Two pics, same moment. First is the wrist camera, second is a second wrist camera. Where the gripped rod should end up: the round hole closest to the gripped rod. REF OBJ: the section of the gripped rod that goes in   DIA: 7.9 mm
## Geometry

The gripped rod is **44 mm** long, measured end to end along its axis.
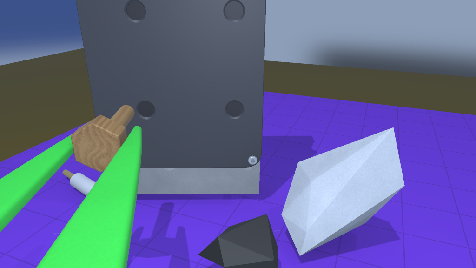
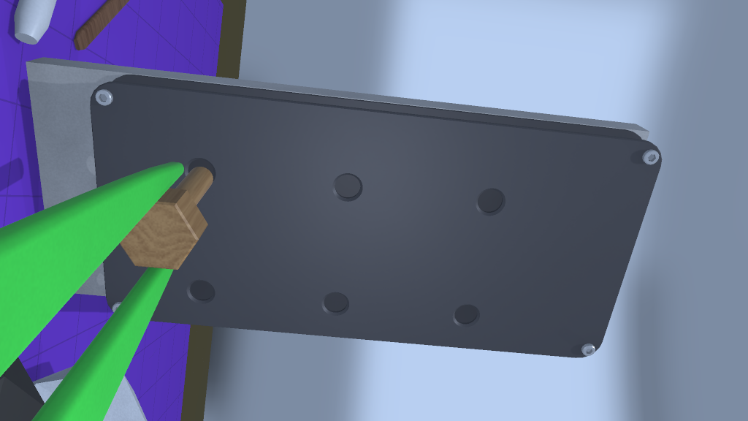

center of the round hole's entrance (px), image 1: (145, 110)
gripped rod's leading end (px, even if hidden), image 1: (127, 111)
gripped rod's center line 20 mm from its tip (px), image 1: (115, 126)
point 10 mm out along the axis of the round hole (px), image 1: (141, 116)
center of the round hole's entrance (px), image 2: (200, 172)
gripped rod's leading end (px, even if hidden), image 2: (201, 176)
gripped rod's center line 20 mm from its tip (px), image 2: (183, 199)
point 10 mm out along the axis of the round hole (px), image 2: (192, 182)
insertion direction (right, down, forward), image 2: [-0.01, -0.38, 0.92]
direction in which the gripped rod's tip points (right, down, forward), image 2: [-0.01, -0.38, 0.92]
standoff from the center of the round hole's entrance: 17 mm
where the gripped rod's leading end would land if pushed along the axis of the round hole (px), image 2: (214, 160)
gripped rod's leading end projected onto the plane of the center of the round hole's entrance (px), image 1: (135, 101)
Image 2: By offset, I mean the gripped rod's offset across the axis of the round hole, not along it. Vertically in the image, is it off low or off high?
High
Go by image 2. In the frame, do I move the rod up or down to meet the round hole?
down
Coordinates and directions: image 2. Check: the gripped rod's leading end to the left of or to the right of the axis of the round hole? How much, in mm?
right, 6 mm
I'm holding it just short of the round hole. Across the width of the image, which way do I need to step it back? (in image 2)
To the left.
